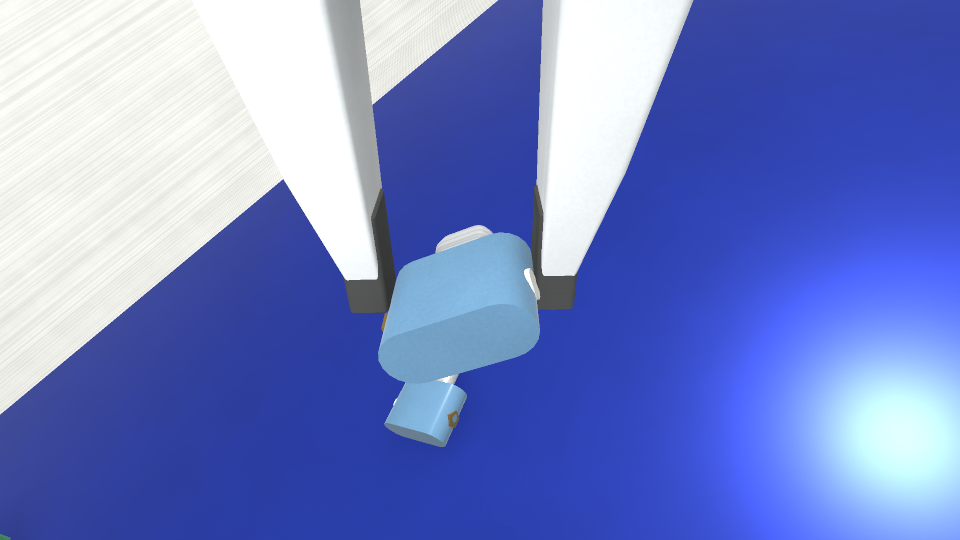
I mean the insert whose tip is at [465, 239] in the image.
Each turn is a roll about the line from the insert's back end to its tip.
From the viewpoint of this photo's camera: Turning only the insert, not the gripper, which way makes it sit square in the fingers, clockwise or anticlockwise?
clockwise
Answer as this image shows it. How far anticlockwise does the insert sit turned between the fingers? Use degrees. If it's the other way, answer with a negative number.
22.0
